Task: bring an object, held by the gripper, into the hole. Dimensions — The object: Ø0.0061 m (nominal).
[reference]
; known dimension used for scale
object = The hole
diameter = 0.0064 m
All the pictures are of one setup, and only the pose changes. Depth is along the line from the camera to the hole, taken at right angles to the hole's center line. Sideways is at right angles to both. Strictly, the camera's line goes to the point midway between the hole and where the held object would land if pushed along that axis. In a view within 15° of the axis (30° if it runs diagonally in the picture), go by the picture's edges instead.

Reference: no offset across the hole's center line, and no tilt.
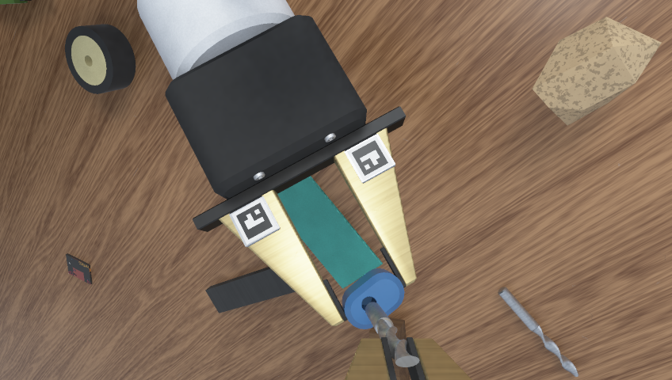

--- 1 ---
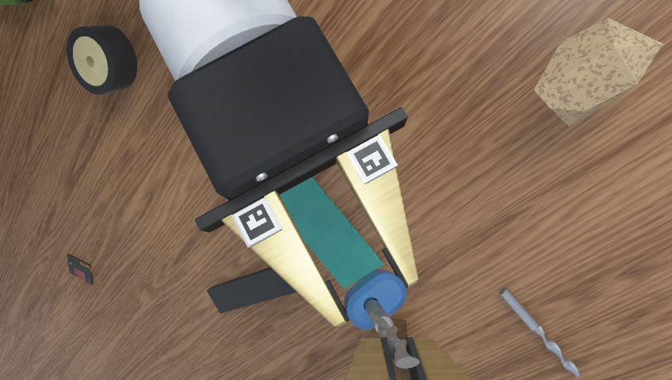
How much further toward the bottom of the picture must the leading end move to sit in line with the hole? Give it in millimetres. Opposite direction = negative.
1.2

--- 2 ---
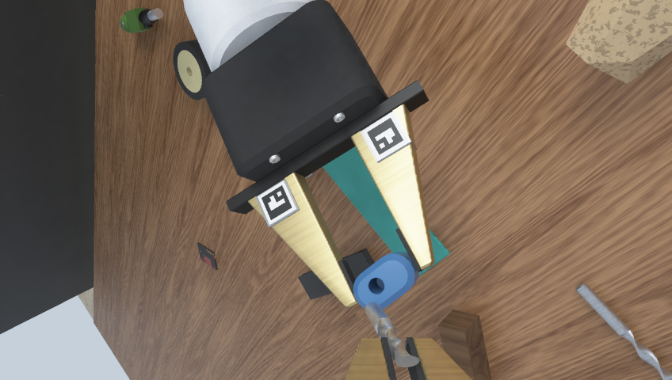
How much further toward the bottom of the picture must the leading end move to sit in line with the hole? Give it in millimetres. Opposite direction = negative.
-8.4

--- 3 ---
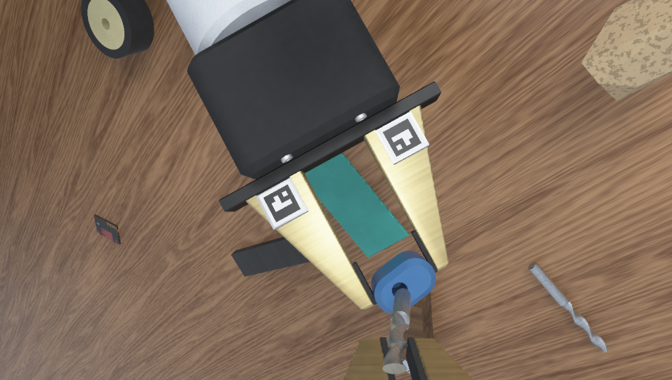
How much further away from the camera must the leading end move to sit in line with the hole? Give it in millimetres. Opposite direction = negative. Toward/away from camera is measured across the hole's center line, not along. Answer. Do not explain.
0.1

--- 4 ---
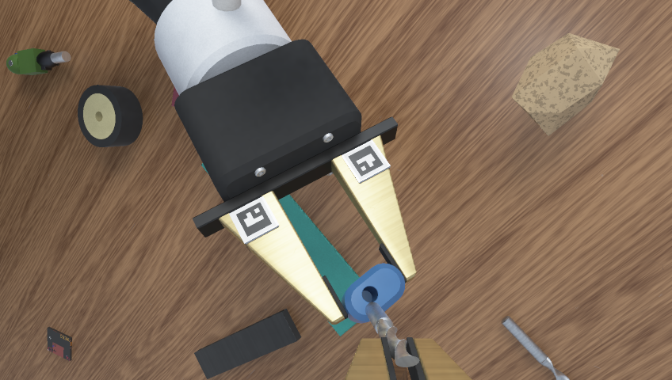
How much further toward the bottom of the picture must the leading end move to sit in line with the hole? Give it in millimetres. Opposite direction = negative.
-6.3

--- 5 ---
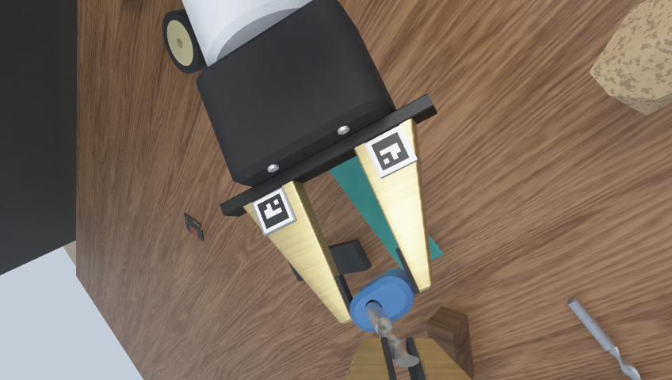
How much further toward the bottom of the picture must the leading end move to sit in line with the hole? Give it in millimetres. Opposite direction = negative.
-0.1
